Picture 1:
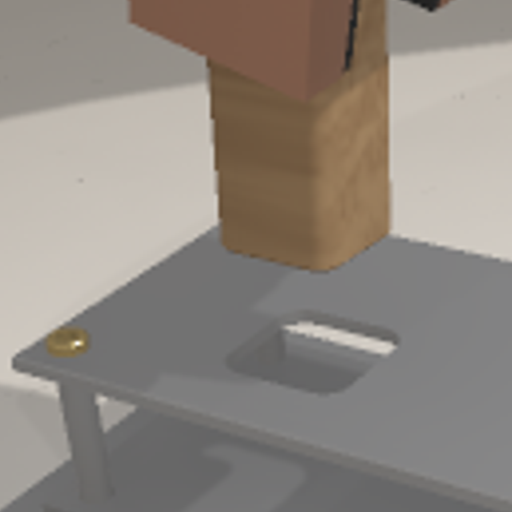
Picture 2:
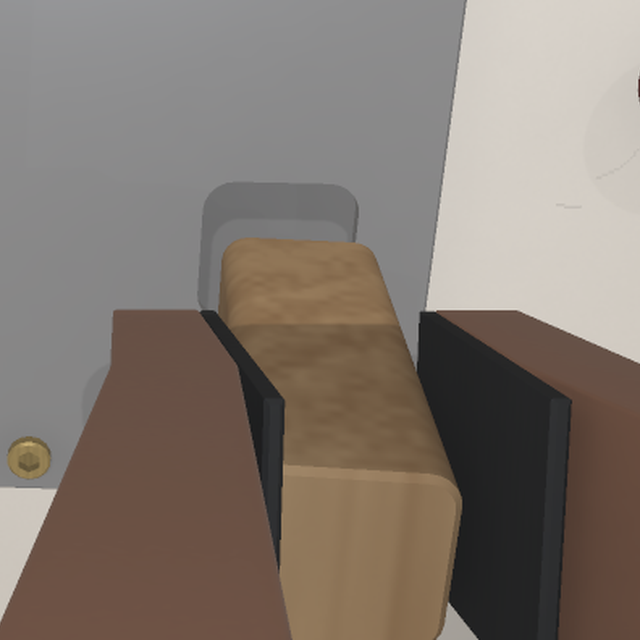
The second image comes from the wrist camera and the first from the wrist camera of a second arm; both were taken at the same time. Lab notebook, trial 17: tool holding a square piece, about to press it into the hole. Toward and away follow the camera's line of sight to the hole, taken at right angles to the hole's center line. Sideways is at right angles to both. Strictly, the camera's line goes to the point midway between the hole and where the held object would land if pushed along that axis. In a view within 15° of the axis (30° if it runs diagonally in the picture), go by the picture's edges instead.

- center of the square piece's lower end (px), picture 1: x=307, y=240
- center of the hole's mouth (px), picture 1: x=312, y=350
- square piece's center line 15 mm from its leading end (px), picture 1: x=301, y=127
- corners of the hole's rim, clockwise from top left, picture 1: x=212, y=366, x=292, y=305, x=410, y=334, x=335, y=399
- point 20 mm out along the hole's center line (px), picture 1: x=300, y=213
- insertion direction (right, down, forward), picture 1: [0.01, 0.82, 0.57]
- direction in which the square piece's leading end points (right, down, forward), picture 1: [-0.02, 0.85, 0.53]
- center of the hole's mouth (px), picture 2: x=276, y=254
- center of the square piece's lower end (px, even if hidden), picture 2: x=294, y=307
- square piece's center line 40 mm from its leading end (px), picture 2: x=334, y=503
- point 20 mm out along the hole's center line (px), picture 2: x=300, y=326
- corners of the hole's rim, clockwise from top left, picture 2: x=204, y=181, x=362, y=184, x=346, y=325, x=195, y=321
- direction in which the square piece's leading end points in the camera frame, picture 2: [0.10, -0.36, 0.93]
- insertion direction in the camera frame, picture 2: [0.04, -0.37, 0.93]
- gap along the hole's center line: 16.2 mm
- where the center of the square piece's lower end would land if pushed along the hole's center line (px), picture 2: x=275, y=251
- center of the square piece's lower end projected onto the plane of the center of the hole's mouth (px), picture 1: x=316, y=350
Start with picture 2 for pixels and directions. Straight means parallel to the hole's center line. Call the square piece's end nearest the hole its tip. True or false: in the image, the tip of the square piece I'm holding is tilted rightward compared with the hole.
True
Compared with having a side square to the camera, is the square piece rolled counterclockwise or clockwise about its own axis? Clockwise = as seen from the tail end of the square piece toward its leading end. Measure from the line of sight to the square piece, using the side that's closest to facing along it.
clockwise
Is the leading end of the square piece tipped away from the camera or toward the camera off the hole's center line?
away
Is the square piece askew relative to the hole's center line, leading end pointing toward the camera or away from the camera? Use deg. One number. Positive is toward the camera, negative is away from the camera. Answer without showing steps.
-2
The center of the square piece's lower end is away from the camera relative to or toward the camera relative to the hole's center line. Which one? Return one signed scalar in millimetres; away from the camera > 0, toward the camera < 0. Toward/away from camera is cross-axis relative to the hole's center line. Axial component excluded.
-0.5
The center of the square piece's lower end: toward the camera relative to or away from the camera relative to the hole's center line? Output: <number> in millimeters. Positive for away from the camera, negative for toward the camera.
-0.5
